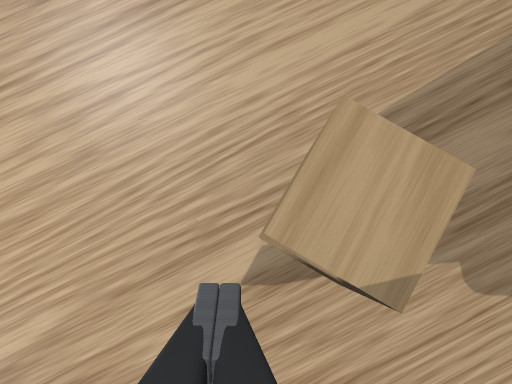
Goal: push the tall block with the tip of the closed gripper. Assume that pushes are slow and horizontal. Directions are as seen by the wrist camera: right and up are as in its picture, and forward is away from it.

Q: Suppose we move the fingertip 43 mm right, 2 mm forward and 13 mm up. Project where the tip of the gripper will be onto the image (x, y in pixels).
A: (345, 256)

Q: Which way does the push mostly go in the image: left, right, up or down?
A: right

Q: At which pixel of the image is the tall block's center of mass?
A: (339, 212)

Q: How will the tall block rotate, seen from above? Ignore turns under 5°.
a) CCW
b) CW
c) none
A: a
